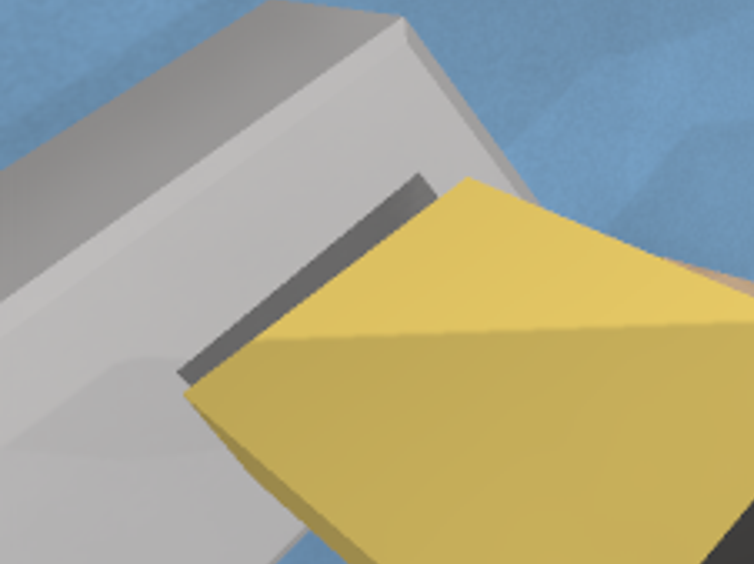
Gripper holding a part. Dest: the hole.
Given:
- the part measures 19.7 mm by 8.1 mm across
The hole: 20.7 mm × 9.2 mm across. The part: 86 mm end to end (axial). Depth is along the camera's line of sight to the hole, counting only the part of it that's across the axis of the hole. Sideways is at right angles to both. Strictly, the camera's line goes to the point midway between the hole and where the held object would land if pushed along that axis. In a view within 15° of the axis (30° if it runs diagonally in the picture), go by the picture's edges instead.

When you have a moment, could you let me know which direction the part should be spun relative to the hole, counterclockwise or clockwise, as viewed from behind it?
Counterclockwise

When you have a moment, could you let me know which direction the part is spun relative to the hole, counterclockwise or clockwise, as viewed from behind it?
Clockwise

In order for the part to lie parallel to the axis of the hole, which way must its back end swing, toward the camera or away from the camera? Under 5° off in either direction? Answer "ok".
ok

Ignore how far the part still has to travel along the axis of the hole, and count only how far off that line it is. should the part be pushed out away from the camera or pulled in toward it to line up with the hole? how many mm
pushed out away from the camera, 7.9 mm

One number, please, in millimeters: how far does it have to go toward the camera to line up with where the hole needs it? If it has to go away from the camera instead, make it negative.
-7.9 mm

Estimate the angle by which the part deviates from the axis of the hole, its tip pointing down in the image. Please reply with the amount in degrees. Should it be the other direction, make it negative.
-3

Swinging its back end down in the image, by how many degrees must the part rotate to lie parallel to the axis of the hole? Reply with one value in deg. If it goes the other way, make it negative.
-3

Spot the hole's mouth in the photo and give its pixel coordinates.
[339, 302]

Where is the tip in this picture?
[367, 317]

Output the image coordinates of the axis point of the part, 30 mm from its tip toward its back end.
[621, 474]

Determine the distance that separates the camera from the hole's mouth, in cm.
12.1 cm

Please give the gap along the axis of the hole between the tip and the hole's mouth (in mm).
19.6 mm

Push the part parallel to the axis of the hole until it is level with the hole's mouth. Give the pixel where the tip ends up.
[253, 264]
